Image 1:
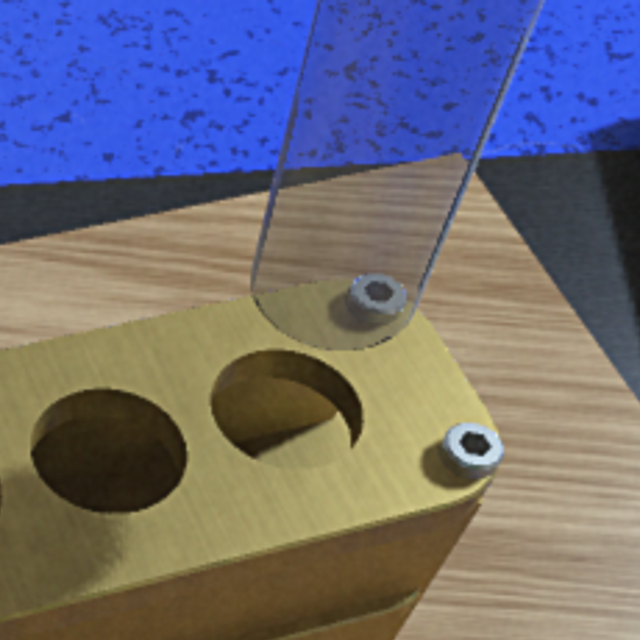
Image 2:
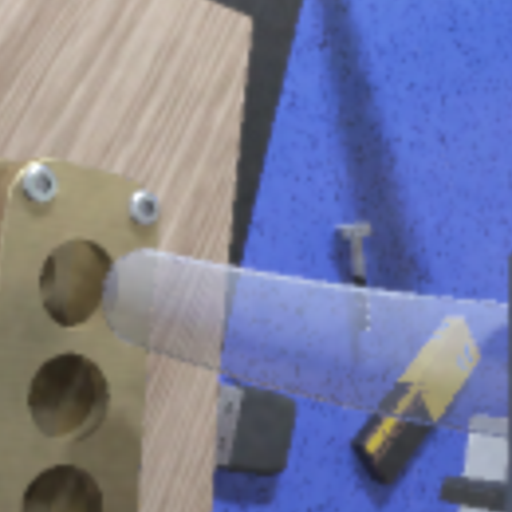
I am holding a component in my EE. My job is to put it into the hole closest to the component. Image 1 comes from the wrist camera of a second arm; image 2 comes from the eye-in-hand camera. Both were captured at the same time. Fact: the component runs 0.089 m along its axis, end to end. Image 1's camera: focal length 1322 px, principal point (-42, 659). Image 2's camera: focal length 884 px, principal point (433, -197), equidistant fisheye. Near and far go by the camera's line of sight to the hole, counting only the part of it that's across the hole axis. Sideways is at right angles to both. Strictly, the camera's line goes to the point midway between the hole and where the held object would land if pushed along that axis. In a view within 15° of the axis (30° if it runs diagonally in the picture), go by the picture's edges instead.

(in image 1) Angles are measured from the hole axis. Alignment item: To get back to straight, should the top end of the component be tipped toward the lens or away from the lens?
The top end should be tipped 3.4° away from the lens.
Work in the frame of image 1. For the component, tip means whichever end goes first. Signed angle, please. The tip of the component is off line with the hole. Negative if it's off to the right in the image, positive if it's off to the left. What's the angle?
-2.2°
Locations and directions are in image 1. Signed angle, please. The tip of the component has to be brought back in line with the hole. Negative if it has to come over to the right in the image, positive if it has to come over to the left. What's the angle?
2.2°
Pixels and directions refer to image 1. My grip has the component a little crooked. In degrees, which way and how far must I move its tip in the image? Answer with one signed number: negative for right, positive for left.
2.2°
